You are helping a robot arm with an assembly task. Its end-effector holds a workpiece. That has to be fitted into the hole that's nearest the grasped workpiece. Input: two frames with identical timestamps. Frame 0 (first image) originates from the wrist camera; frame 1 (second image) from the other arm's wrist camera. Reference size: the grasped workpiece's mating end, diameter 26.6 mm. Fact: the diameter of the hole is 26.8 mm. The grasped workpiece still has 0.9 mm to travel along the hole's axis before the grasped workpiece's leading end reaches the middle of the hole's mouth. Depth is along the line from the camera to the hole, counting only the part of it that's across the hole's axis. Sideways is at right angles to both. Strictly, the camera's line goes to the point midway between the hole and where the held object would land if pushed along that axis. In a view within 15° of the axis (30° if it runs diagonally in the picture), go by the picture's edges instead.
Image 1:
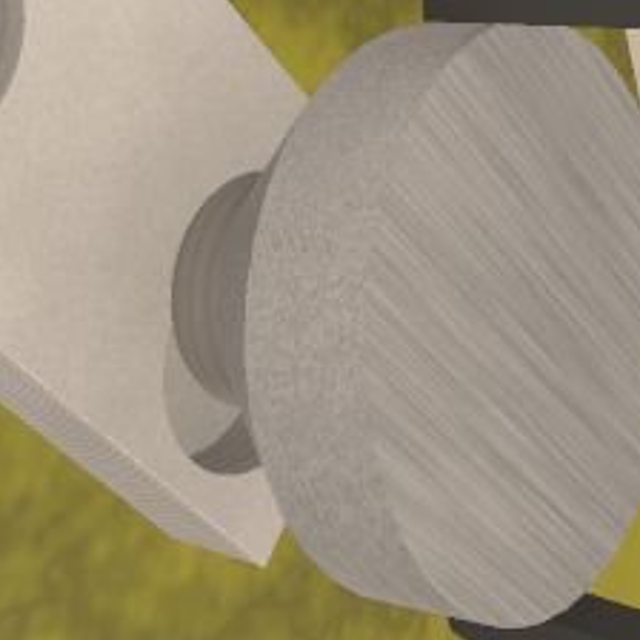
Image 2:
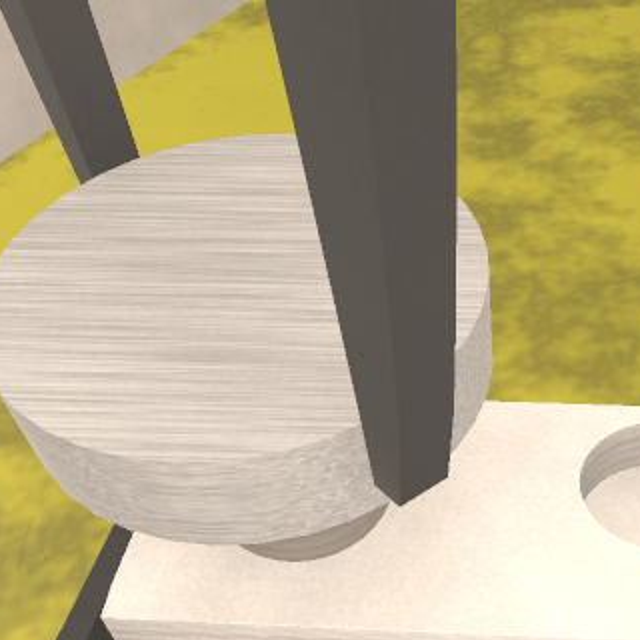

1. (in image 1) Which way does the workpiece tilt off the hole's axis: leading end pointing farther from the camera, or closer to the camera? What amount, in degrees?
0°
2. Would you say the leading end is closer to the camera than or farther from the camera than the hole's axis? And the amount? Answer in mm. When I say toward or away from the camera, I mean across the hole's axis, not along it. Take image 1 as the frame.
Closer, 3 mm
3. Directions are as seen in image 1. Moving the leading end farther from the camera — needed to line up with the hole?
Yes
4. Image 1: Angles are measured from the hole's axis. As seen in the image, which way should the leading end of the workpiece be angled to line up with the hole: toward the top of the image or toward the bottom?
top
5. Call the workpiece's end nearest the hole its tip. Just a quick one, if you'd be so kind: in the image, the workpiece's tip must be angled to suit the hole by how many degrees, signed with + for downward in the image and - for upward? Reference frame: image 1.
-3°
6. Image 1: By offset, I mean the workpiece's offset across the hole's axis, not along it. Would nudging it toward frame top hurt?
Yes
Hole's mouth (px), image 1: (249, 353)
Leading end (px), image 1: (250, 286)
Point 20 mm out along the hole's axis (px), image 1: (381, 379)
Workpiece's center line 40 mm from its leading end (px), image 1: (541, 307)
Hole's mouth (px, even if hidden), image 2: (278, 468)
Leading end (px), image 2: (306, 493)
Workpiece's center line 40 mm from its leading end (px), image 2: (241, 277)
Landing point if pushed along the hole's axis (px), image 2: (307, 496)
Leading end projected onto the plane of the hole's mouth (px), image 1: (245, 285)
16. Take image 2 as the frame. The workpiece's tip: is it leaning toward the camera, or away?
away
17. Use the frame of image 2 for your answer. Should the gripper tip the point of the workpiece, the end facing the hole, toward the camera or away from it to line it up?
Toward the camera
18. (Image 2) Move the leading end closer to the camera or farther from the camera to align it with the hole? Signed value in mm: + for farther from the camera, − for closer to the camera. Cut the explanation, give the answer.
7
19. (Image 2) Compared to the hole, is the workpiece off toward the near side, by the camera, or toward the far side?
Toward the near side, 7 mm.
